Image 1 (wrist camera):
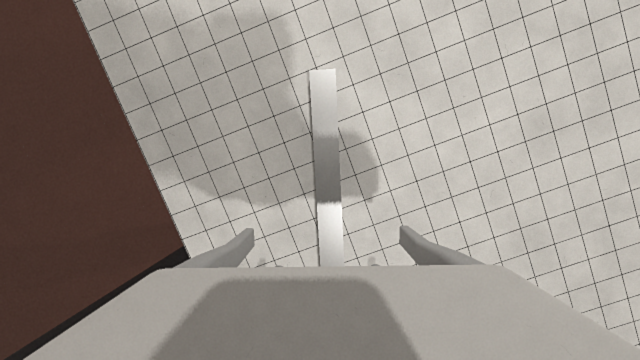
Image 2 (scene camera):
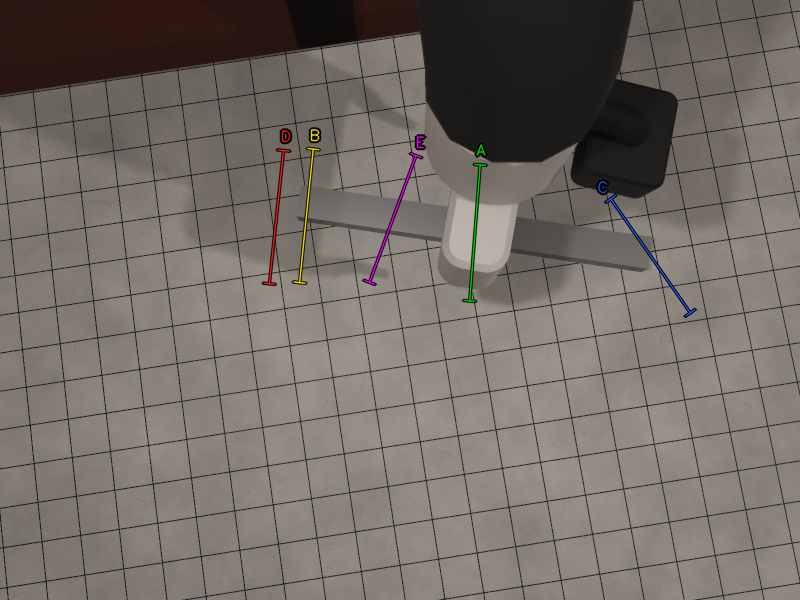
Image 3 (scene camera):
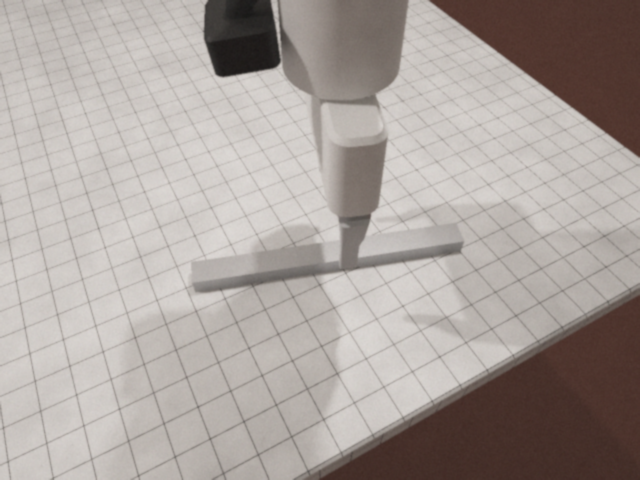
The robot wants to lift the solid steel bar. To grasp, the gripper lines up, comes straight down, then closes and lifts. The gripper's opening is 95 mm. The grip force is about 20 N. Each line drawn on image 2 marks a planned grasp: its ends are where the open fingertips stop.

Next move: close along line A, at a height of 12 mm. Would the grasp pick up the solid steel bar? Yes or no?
Yes
